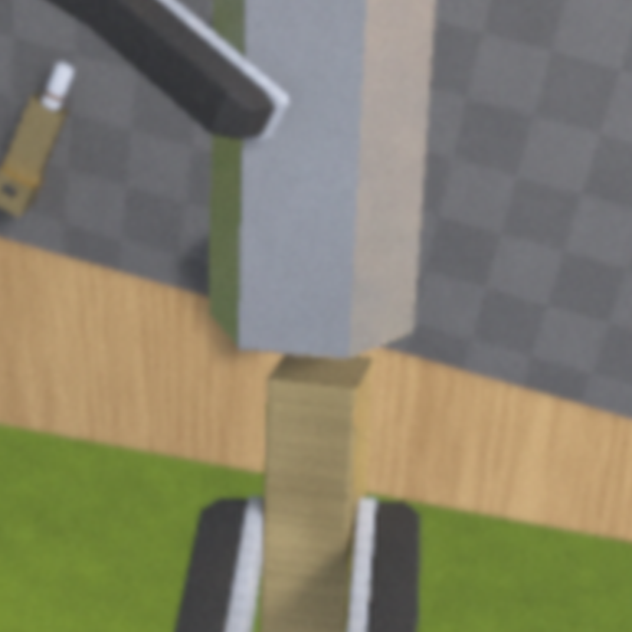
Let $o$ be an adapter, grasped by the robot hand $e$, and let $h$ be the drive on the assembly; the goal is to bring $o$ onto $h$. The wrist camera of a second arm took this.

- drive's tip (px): (321, 368)
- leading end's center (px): (310, 324)
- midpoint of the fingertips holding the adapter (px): (345, 109)
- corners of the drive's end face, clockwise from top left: (288, 347), (374, 357), (357, 389), (265, 379)
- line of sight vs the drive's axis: 69°
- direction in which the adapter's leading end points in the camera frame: [-0.07, 0.96, 0.28]
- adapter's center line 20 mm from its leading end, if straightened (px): (318, 133)
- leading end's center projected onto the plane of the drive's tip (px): (308, 366)
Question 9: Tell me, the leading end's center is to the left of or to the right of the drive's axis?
left
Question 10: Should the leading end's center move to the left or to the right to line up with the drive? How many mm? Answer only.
right, 1.3 mm
